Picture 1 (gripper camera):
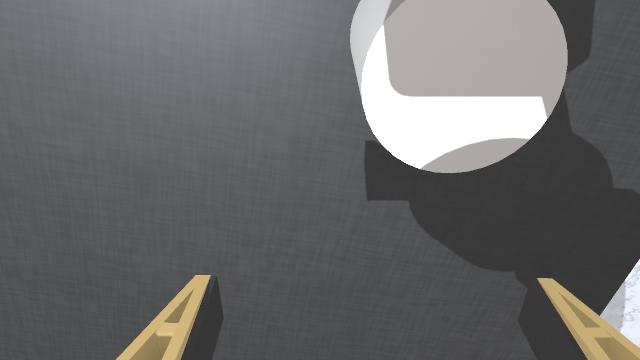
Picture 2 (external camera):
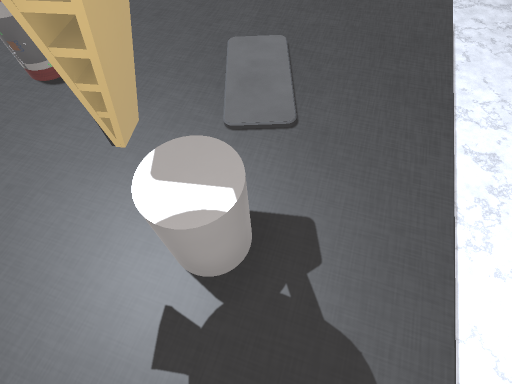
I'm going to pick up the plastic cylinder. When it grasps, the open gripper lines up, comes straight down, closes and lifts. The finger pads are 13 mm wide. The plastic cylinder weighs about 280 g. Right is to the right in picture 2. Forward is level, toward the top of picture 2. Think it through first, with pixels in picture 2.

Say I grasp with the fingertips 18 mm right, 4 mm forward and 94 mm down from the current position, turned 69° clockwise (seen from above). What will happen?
Open fingertips: (159, 182) and (165, 278)
Their height above the table: 63 mm
Way in: a finger hits the plastic cylinder at (141, 161).
Answer: A finger hits the plastic cylinder on the way in.
